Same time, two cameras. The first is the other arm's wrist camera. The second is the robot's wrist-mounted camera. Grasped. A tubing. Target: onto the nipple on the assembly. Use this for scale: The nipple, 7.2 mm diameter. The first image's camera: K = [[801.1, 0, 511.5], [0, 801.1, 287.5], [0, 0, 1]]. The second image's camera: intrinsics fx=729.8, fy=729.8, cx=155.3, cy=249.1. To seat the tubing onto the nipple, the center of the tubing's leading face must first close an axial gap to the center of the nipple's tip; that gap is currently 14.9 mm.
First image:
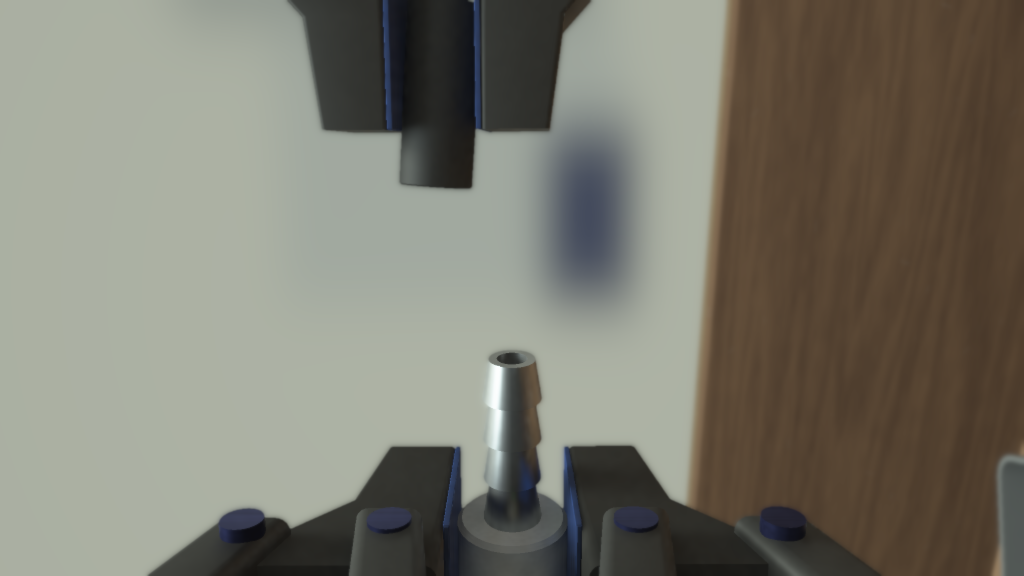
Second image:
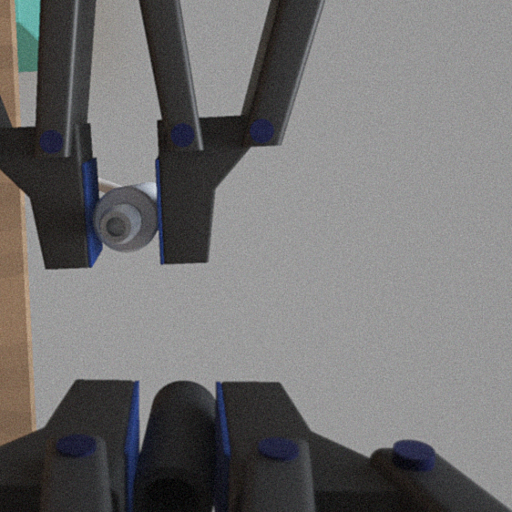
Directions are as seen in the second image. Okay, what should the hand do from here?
Tilt the tubing's rear end 4° right and 9° up in the image, pivoting on its leading end. Shift the tubing 1.24 cm left and 2.85 cm up in the image. Then guide it straight on.
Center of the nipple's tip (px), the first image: [512, 358]
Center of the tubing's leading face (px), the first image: [435, 187]
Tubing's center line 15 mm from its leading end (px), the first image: [441, 81]
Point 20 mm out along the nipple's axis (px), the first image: [511, 189]
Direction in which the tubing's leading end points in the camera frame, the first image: [-0.07, 0.99, 0.15]
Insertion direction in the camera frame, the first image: [0.00, 0.95, 0.30]
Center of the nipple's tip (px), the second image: [115, 226]
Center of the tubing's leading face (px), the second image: [184, 410]
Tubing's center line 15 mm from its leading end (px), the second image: [177, 459]
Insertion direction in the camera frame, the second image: [0.04, -0.10, 0.99]
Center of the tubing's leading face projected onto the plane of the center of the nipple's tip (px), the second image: [185, 383]
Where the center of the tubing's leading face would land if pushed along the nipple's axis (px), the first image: [438, 284]
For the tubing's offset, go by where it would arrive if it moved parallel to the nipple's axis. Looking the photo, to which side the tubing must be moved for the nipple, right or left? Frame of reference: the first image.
Right
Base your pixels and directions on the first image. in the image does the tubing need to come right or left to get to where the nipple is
right
